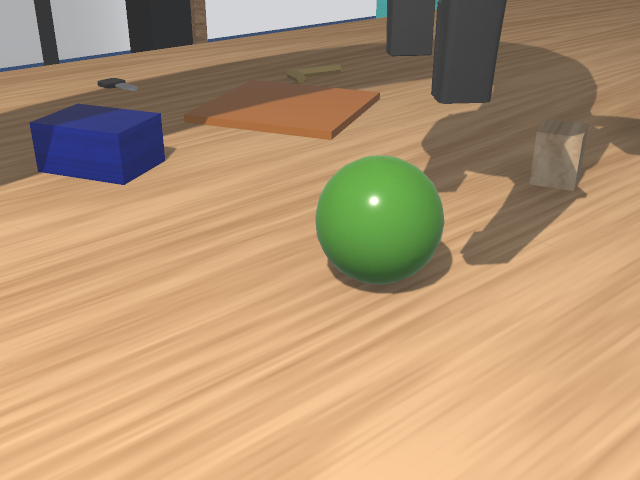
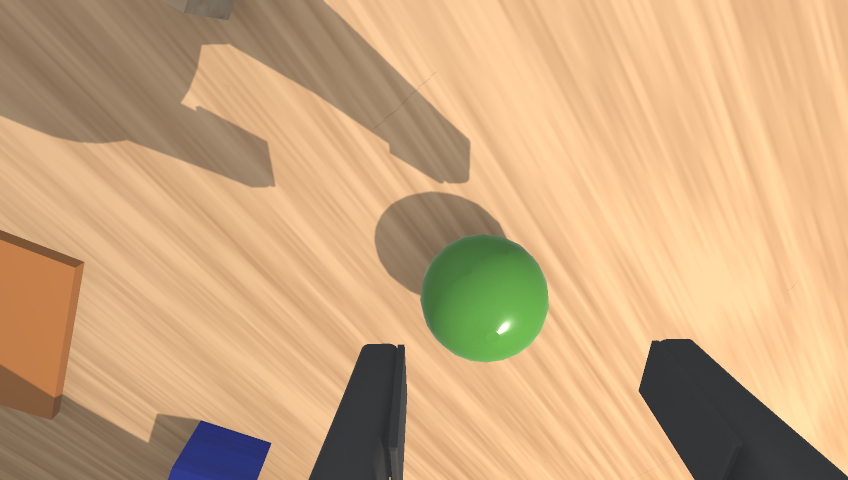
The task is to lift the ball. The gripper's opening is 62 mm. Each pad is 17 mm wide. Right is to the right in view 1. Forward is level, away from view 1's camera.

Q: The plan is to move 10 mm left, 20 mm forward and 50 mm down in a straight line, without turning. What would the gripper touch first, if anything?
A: The ball
